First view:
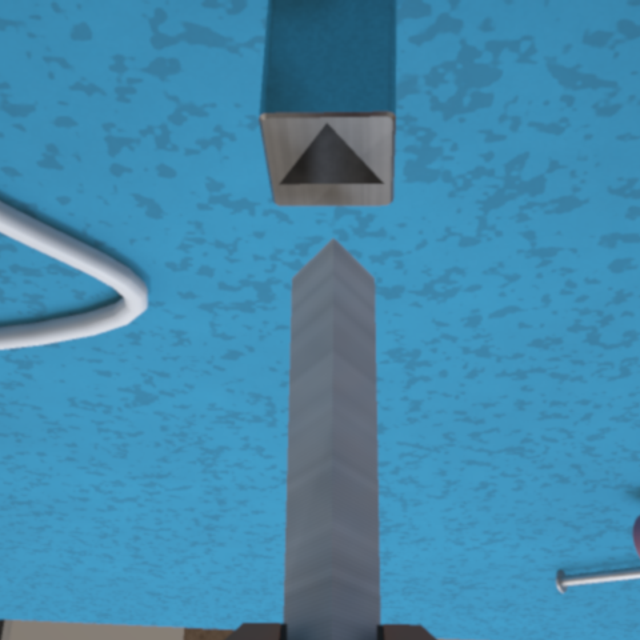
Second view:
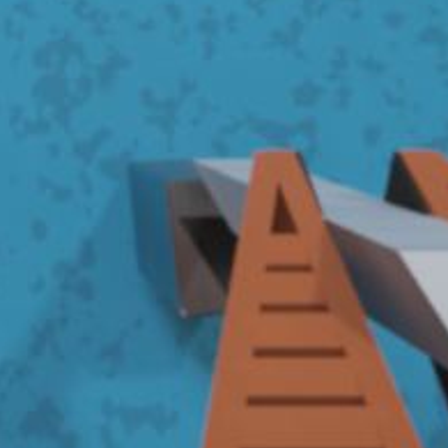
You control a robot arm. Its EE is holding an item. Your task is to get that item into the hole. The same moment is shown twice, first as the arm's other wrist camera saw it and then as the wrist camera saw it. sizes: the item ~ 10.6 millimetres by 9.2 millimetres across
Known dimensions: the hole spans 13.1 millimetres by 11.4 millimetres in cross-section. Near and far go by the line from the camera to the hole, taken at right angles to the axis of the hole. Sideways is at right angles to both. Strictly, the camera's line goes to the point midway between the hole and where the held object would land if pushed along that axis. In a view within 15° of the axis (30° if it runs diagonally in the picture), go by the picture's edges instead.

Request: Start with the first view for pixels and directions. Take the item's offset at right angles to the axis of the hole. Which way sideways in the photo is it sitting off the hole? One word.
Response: right

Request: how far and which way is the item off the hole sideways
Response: 0.9 mm right

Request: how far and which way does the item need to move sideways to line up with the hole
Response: 0.9 mm left

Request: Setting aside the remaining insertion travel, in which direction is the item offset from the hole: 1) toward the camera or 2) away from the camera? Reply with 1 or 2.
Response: 2

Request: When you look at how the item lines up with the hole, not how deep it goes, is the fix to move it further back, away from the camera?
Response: No

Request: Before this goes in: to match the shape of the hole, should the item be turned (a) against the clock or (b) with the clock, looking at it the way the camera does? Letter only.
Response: a
